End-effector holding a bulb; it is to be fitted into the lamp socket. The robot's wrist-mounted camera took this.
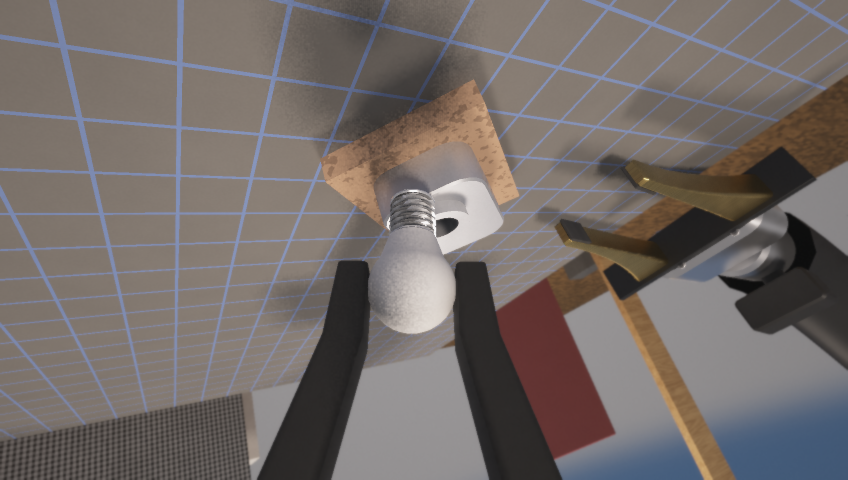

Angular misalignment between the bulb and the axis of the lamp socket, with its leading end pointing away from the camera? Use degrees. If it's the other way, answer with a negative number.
+10

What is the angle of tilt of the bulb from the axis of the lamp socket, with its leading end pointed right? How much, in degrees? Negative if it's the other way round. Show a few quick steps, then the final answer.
Leading end at (412,201)
30 mm back along its center line: (411,290)
If it were straight, that would be at (442,291)
The difference has a component of 27.7 px left
At about 3.65 px/mm, that's 27.7 / 3.65 = 7.6 mm
Its tail end leans asin(7.6 / 30) = 15° that way, so its leading end points right
Answer: +15

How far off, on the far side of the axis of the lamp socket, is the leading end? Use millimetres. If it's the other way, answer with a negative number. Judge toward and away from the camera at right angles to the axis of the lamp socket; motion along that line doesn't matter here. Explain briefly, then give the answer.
Leading end at (412,201), lamp socket at (439,228)
Gap along the axis ≈ 2.1 mm
Pushed straight in, it lands at (410,196)
Its miss has a component of 39.4 px closer to the camera
Scale that way ≈ 1.37 px/mm
Offset = 39.4 / 1.37 = 28.8 mm
Answer: -28.8
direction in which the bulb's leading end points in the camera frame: [0.00, -0.85, 0.53]
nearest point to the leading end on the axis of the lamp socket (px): (441,233)
